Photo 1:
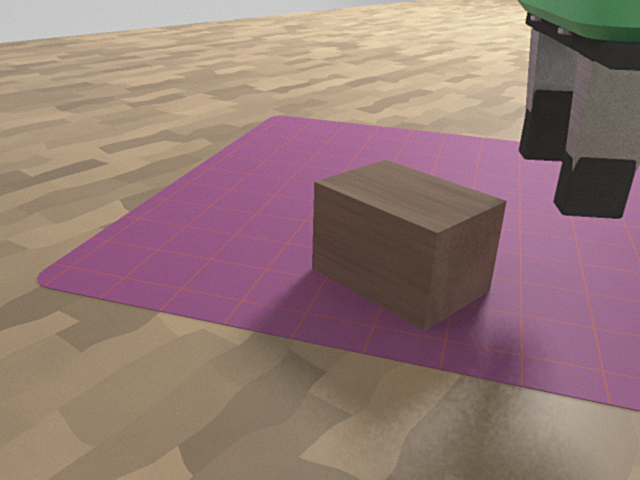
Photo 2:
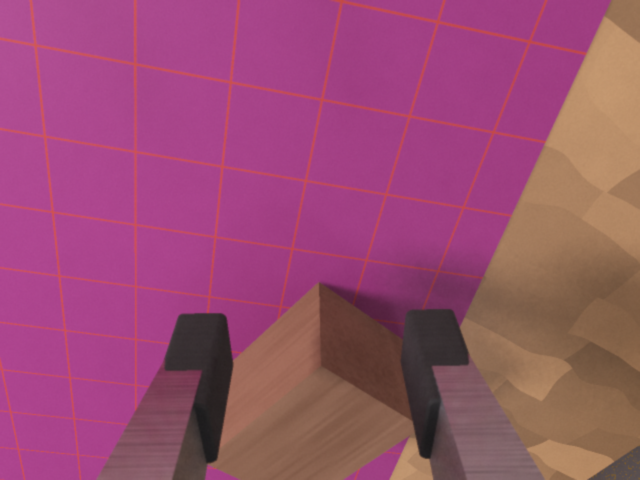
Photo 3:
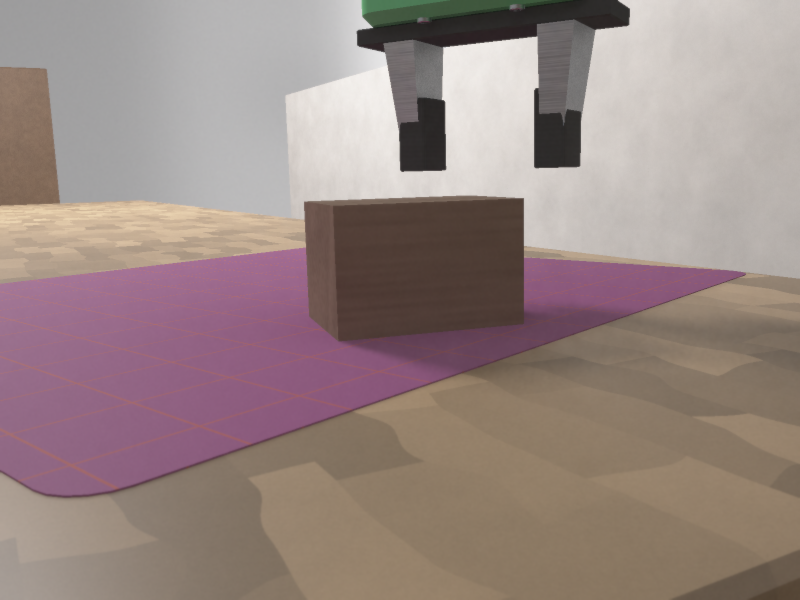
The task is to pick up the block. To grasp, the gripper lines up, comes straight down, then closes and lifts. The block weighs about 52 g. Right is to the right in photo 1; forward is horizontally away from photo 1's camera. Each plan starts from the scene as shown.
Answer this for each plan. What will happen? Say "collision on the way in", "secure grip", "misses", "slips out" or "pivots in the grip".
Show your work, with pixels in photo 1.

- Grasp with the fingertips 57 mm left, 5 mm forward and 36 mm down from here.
Open fingertips: (391, 288) and (389, 236)
Their height above the table: 10 mm
Way in: a finger hits the block at (375, 164).
Answer: collision on the way in

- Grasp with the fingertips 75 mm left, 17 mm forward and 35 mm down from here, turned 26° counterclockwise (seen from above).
Open fingertips: (322, 220) and (362, 265)
Their height above the table: 11 mm
Way in: a finger hits the block at (400, 210).
Answer: collision on the way in
